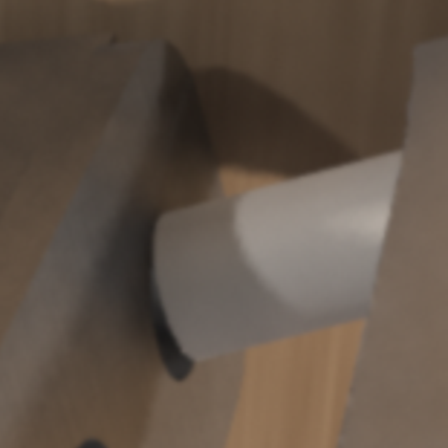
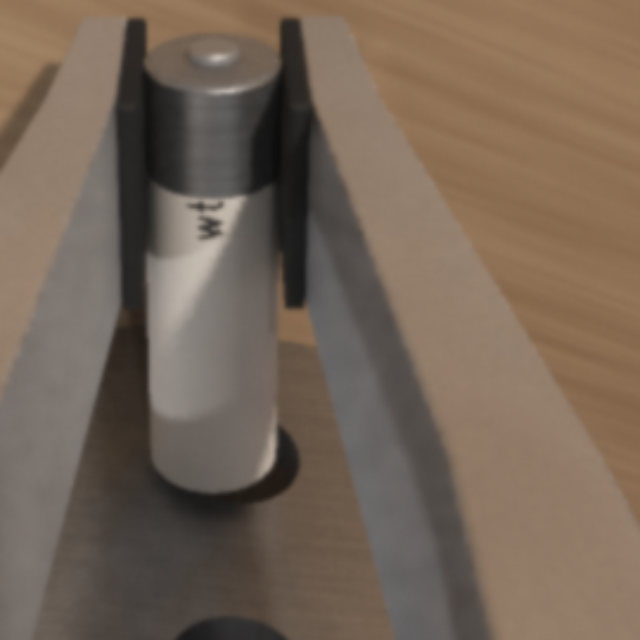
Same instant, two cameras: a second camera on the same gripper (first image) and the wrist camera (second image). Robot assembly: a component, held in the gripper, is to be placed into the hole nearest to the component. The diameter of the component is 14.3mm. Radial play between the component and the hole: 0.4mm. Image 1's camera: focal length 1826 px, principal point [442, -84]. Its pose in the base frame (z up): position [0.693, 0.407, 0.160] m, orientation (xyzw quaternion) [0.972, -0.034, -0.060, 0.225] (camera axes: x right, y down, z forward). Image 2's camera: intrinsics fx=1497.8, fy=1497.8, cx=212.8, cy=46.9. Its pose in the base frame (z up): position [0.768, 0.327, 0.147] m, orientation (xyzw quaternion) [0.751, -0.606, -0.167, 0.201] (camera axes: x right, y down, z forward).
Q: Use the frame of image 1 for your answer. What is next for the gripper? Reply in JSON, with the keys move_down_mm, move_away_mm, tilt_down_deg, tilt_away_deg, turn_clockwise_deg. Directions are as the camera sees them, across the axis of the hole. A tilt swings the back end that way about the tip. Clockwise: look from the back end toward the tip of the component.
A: {"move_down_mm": 1.3, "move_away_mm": 2.9, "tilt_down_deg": 10, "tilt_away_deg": 0, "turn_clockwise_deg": 0}
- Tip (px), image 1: [179, 287]
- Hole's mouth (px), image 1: [177, 301]
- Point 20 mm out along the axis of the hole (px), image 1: [377, 286]
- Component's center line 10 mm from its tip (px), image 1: [278, 261]
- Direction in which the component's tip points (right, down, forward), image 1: [-0.95, 0.27, 0.13]
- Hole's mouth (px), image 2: [235, 453]
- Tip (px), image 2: [213, 453]
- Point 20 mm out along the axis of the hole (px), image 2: [261, 322]
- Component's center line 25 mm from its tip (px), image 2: [213, 268]
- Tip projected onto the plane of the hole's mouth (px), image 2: [211, 460]
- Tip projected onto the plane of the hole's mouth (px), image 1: [167, 288]

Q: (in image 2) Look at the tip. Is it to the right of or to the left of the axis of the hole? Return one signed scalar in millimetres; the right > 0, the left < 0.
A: -2.5

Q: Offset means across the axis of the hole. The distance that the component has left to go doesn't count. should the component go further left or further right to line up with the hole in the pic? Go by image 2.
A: further right
